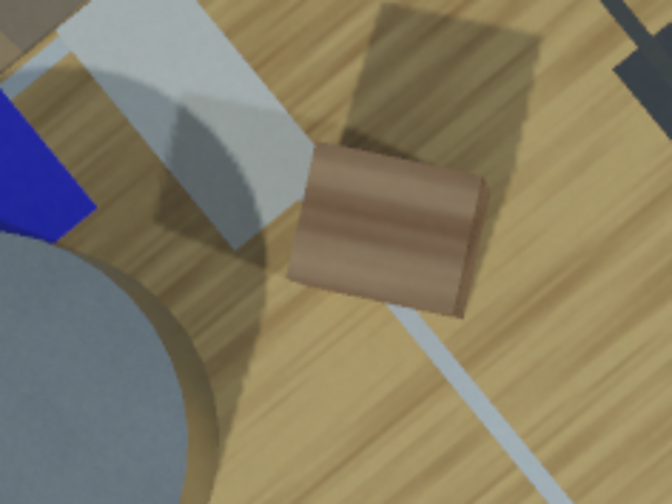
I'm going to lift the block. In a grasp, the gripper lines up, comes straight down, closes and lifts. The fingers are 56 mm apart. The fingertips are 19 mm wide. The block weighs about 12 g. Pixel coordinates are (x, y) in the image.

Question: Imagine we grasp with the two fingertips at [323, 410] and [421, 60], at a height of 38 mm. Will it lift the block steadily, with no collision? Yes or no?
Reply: No
